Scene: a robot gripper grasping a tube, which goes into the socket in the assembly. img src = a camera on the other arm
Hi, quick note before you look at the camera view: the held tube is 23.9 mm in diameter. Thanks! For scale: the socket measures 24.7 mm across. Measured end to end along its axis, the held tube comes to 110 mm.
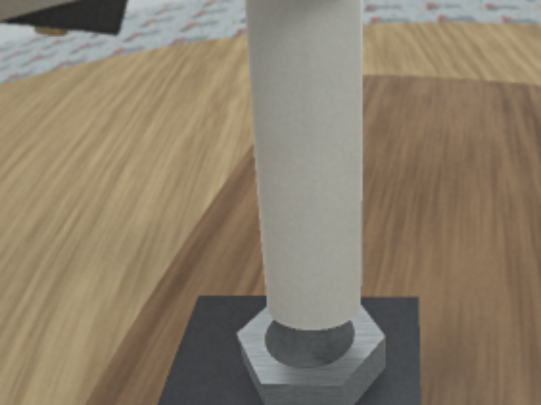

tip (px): (313, 303)
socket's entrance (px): (309, 334)
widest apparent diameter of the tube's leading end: 93 px
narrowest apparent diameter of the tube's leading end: 50 px
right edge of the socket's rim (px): (354, 328)
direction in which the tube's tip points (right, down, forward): [0.02, 0.81, 0.59]
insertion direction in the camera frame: [0.08, 0.71, 0.70]
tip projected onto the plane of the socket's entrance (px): (318, 337)
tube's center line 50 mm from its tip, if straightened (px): (291, 120)

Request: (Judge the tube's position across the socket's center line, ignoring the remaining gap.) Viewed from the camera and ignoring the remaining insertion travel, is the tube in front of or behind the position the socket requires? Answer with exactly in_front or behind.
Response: in_front

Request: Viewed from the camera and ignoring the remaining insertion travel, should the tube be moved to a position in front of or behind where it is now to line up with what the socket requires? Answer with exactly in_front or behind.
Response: behind

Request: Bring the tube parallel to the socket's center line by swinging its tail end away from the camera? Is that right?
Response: no
